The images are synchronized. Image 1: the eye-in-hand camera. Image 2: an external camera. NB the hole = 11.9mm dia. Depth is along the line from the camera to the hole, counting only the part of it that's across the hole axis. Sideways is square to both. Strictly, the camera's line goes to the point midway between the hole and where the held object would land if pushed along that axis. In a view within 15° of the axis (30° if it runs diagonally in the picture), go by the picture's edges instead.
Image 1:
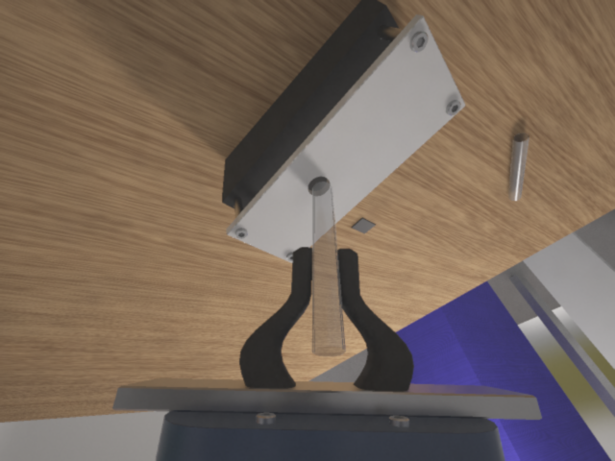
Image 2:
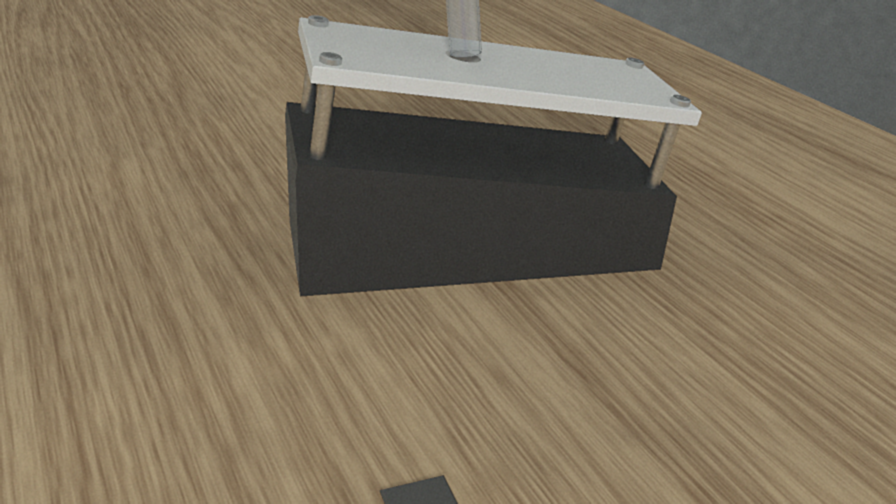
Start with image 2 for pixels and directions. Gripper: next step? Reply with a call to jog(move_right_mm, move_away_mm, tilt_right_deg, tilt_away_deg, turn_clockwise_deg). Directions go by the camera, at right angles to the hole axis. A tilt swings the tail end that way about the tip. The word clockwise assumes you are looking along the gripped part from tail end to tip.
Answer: jog(-0.7, 1.8, 16, -3, 0)
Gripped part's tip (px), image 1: [322, 189]
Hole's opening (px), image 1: [319, 186]
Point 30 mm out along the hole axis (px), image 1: [338, 224]
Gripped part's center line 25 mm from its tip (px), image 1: [323, 225]
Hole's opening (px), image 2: [463, 56]
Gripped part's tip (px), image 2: [465, 53]
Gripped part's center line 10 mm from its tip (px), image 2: [463, 21]
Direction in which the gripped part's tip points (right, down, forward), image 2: [0.08, 0.90, 0.42]
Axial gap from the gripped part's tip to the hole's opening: 2 mm
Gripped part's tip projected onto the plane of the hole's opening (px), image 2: [464, 58]
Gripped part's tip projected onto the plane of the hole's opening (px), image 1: [321, 188]
